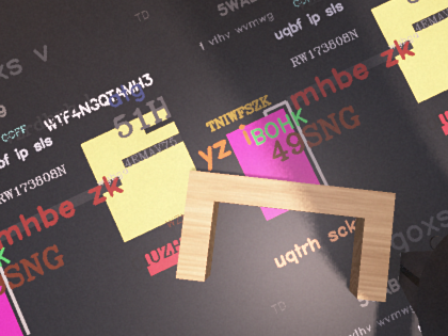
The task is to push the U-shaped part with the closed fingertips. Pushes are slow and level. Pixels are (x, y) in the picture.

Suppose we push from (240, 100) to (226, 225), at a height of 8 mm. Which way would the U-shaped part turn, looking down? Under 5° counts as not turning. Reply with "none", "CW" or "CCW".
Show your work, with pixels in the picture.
In the picture, it goes mostly down.
The center of mass is at (287, 218).
The push's line passes left of the center of mass.
Pushing down, left of the center of mass, turns it counterclockwise.
Answer: CCW
